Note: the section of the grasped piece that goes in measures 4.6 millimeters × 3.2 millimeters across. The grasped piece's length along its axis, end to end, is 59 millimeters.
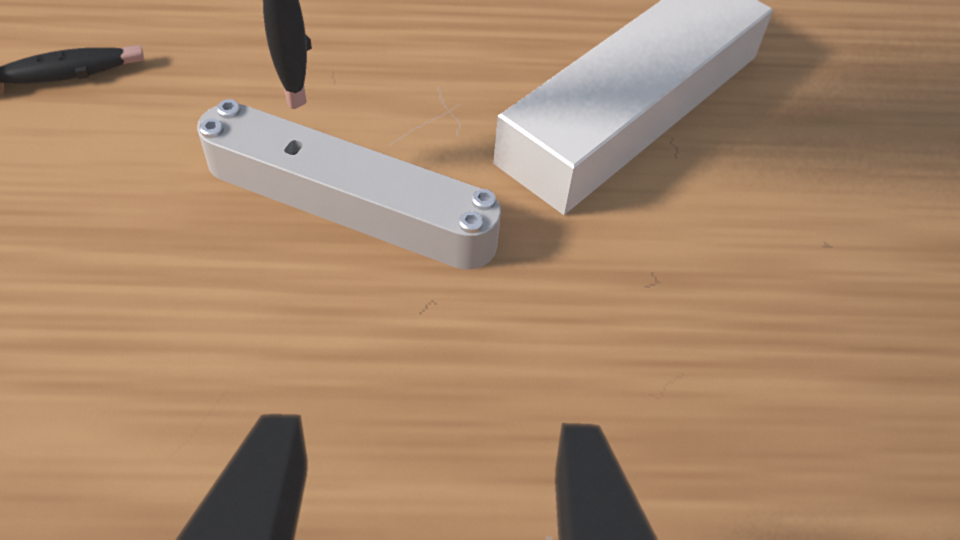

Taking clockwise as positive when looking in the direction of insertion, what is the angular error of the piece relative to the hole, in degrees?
27.2°

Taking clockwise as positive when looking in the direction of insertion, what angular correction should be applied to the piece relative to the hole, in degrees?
-27.2°

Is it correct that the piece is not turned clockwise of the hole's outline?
No

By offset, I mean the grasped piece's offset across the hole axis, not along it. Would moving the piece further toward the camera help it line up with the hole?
Yes

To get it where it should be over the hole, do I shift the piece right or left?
left

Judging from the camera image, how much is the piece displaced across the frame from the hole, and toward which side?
2 mm toward the right

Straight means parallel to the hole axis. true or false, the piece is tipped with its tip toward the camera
false

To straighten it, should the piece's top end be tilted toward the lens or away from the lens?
Away from the lens, 1.5 degrees.

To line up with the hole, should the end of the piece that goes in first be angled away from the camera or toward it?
toward
